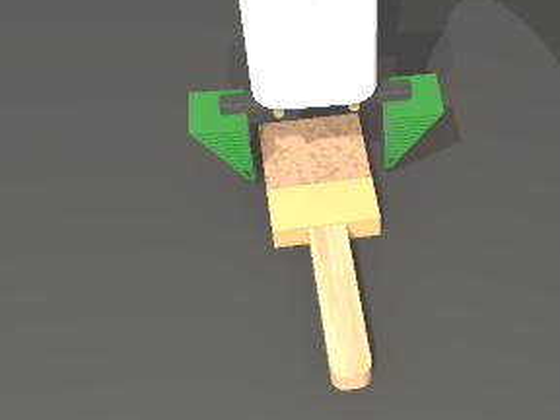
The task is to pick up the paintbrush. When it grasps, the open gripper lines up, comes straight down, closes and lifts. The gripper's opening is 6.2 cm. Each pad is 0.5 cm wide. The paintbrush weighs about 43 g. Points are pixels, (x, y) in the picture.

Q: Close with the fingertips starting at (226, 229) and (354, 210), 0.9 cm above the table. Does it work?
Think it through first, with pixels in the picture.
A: Way in: a finger hits the paintbrush at (355, 209).
Answer: No.
